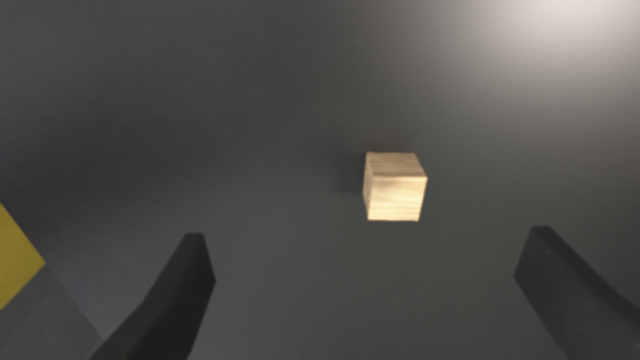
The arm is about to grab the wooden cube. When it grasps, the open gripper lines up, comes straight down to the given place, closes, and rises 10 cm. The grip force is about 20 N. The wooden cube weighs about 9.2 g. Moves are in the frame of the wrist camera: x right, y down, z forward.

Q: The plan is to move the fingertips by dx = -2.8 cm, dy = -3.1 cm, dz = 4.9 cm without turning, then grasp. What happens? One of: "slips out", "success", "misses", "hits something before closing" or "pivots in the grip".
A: hits something before closing

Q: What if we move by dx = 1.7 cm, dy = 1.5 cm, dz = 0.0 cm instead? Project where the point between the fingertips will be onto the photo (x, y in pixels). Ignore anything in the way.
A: (417, 302)

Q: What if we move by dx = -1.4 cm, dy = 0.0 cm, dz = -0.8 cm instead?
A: (320, 262)

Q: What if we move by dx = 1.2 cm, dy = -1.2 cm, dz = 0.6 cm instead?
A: (395, 217)
